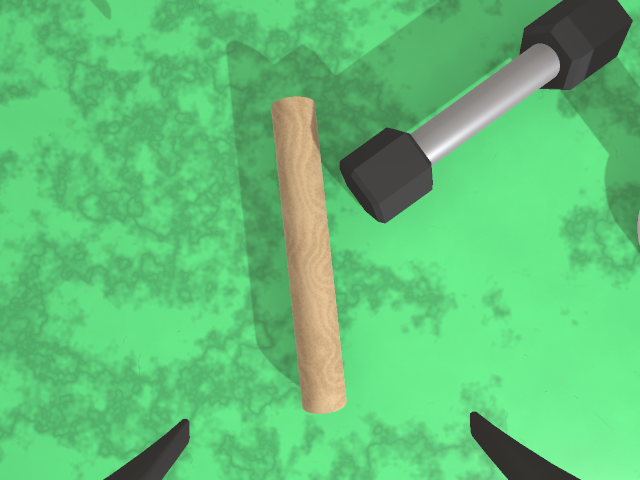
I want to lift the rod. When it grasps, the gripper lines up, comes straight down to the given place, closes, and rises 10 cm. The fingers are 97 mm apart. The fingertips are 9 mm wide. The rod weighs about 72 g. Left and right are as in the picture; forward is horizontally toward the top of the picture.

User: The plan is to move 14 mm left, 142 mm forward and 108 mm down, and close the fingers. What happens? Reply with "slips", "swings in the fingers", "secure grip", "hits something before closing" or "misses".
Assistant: secure grip
